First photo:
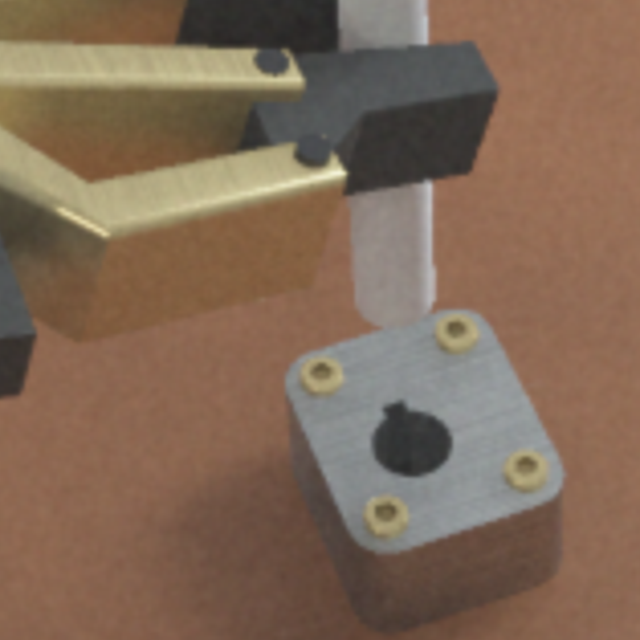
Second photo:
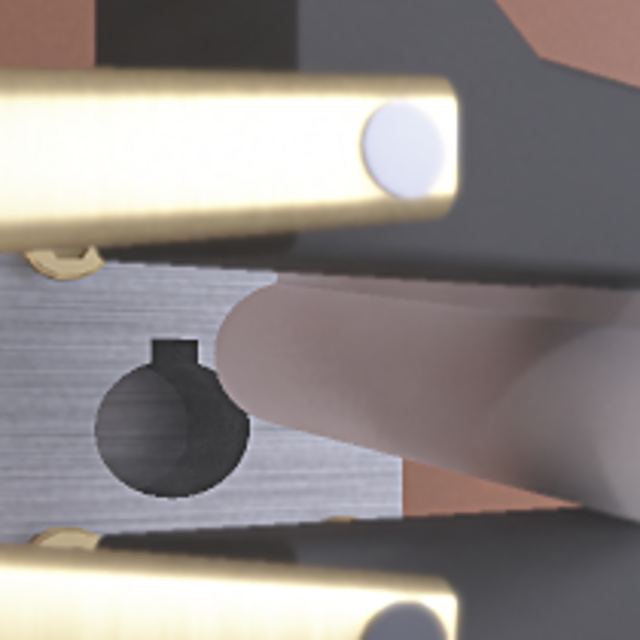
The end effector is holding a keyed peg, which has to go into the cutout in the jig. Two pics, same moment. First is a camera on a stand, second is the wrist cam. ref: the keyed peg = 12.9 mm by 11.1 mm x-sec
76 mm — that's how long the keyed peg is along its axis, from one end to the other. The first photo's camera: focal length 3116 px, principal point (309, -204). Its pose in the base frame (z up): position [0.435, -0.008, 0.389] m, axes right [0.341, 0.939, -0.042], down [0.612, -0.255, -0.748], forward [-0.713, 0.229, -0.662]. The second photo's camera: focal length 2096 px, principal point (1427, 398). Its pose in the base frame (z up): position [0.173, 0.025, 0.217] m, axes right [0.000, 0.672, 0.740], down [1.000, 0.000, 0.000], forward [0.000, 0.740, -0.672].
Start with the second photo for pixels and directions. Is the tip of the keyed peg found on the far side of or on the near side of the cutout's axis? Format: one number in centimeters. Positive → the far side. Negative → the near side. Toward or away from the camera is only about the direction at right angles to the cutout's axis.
0.03
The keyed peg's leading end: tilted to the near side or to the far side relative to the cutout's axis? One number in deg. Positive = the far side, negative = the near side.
1.8
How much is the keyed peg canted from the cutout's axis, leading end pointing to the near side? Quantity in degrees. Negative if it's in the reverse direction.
-1.8
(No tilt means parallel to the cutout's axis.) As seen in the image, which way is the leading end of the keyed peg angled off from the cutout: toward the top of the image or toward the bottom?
top
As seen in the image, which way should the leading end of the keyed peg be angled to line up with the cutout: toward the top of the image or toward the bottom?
bottom
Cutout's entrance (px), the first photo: (411, 443)
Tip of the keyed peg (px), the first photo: (394, 296)
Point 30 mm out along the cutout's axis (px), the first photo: (407, 310)
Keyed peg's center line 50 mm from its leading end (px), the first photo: (385, 74)
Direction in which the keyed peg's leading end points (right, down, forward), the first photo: [0.04, 0.69, 0.72]
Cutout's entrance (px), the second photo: (174, 429)
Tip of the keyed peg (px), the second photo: (293, 353)
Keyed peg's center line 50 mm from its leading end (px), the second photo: (580, 408)
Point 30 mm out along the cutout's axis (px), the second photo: (309, 433)
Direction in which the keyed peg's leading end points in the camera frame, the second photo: [-0.72, -0.08, 0.69]
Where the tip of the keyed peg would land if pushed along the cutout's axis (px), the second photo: (177, 357)
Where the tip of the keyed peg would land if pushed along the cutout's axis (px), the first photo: (398, 411)
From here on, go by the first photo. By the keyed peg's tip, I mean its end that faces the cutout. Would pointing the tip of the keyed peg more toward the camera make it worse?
No
